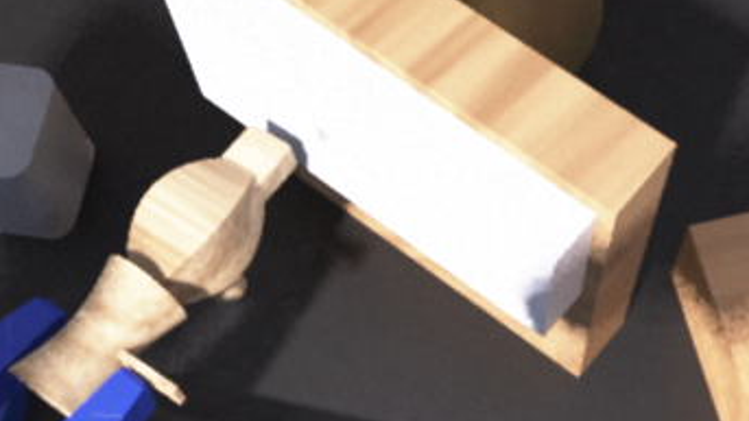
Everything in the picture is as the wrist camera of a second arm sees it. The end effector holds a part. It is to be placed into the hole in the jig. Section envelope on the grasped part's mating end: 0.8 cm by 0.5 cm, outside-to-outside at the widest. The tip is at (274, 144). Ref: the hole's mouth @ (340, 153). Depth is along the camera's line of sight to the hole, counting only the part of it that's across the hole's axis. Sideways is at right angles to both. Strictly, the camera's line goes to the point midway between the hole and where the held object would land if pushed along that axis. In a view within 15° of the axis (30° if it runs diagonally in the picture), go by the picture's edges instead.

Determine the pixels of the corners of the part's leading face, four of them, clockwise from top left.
(250, 121), (290, 145), (298, 166), (259, 142)
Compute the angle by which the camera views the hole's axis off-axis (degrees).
69.1
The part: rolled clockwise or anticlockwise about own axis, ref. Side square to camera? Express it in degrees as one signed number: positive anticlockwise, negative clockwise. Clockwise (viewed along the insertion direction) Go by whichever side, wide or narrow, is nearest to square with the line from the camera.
35.1
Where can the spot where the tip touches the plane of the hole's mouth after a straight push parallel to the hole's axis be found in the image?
(288, 130)
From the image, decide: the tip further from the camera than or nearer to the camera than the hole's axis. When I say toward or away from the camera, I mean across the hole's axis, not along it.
further
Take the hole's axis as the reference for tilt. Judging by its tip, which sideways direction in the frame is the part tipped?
Left
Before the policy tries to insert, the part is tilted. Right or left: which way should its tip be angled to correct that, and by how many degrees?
Right, 2.8 degrees
